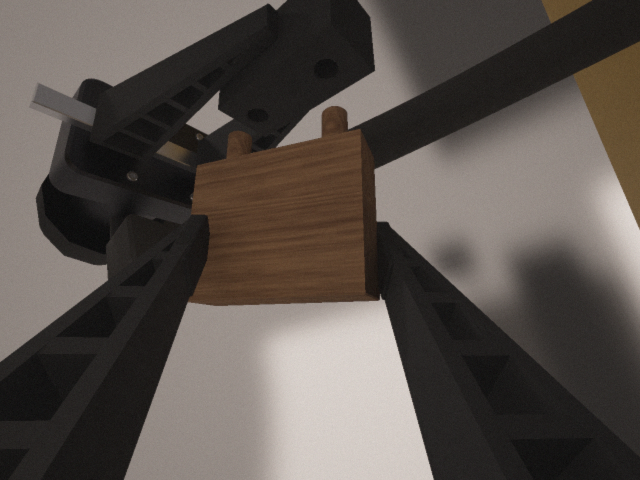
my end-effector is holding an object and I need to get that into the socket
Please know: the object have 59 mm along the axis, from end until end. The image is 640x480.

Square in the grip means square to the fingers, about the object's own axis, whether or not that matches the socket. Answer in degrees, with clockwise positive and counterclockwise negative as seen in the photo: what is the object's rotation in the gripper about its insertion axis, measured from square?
-27°
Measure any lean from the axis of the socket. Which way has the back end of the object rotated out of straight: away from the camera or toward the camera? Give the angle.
Away from the camera, 2°
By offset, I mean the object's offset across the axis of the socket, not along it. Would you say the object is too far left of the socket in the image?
Yes
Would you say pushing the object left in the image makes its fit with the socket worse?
Yes
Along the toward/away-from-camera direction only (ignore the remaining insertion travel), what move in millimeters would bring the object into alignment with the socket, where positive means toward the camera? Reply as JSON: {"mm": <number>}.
{"mm": -6.3}
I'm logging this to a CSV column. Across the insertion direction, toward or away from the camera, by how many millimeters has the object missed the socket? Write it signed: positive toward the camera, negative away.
6.3
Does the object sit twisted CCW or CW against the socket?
It sits twisted 18° CW.
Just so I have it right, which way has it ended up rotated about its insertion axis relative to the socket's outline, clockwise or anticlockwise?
Clockwise
